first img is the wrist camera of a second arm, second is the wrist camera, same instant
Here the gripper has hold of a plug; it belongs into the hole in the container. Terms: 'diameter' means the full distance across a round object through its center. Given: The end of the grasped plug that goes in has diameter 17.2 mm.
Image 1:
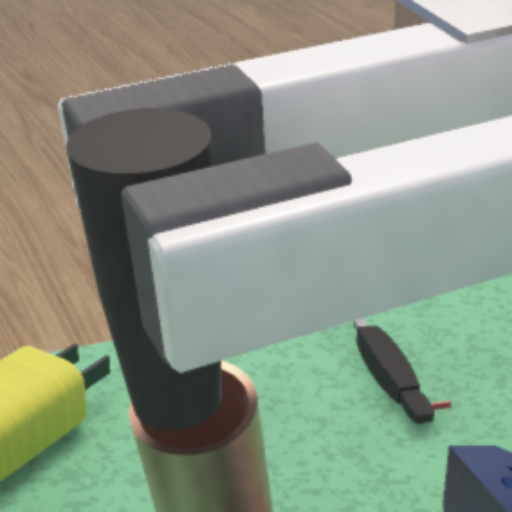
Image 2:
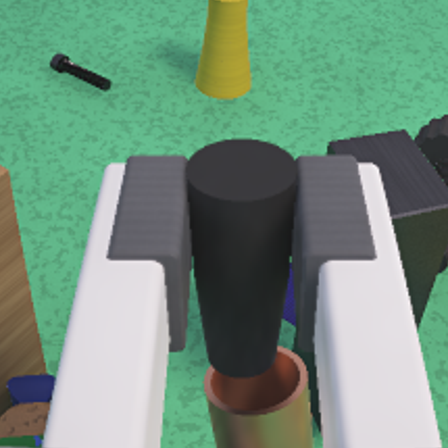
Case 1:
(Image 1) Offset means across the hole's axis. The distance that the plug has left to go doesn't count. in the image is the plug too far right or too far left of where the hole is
too far left
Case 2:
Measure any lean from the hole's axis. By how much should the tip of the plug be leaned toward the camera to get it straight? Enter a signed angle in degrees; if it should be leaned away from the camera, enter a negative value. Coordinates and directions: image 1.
-7°
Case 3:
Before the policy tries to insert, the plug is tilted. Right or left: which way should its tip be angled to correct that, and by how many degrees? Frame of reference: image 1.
Right, 3 degrees
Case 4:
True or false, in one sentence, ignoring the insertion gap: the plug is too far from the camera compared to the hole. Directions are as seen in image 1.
False, it is not too far from the camera.
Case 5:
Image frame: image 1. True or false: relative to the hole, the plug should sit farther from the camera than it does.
True
